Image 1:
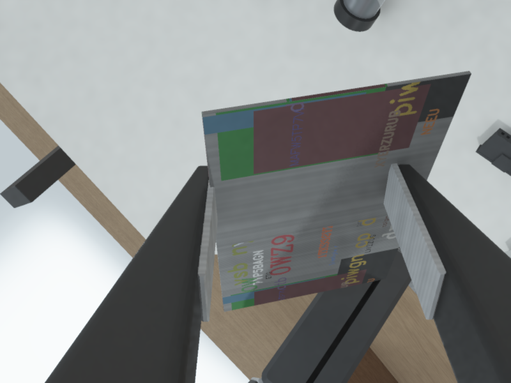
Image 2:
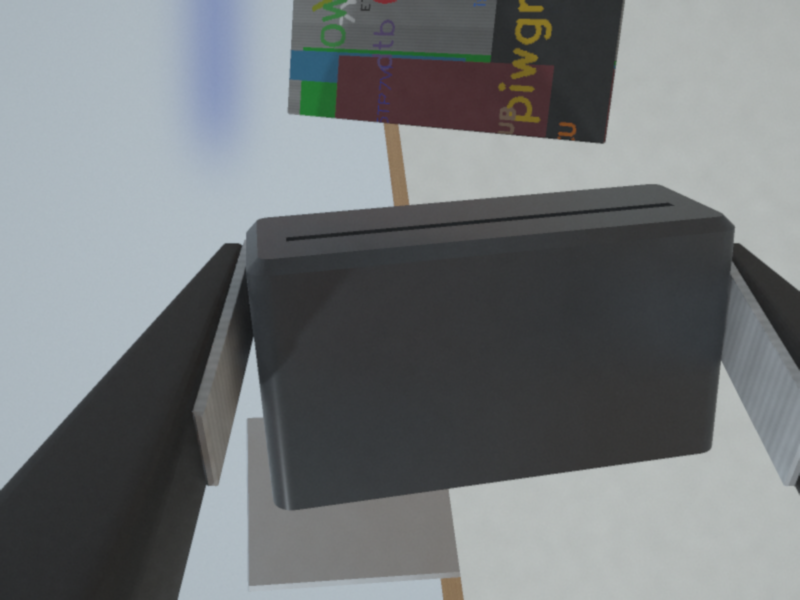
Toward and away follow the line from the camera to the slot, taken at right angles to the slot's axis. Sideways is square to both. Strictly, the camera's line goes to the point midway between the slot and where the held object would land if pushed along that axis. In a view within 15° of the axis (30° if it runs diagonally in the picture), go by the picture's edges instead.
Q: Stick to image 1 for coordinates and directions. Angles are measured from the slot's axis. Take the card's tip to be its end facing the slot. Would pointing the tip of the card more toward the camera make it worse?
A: Yes
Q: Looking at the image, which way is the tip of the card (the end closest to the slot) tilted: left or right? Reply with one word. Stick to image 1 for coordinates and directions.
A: right
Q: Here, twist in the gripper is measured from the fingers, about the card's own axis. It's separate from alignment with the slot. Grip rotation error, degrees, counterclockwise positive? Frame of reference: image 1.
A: +12°
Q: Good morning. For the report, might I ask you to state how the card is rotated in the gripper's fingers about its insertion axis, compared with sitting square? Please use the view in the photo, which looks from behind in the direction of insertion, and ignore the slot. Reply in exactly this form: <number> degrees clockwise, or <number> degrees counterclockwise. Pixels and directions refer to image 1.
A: 12 degrees counterclockwise
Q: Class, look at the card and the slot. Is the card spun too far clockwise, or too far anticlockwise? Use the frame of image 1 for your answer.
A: clockwise
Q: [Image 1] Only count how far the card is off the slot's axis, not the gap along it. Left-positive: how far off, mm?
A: 16.5 mm
